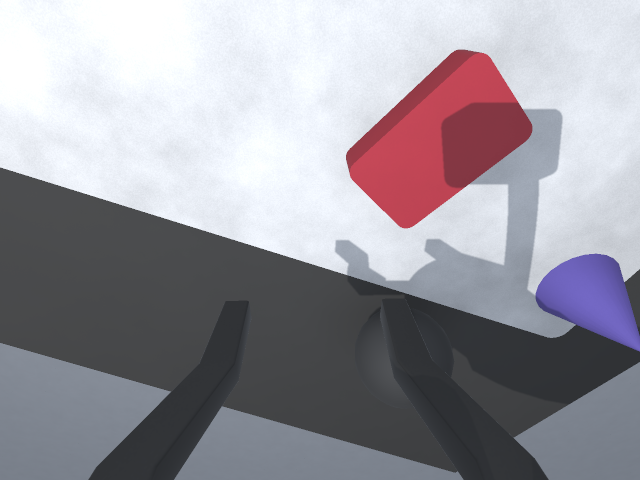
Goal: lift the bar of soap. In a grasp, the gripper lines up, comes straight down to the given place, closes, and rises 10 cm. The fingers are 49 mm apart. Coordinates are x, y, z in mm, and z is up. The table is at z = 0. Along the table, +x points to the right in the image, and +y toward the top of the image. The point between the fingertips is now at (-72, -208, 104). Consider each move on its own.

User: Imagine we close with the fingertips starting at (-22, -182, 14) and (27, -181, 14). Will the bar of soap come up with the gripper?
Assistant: No.

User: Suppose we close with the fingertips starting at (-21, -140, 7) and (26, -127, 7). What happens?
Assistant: It slips out as the fingers close.
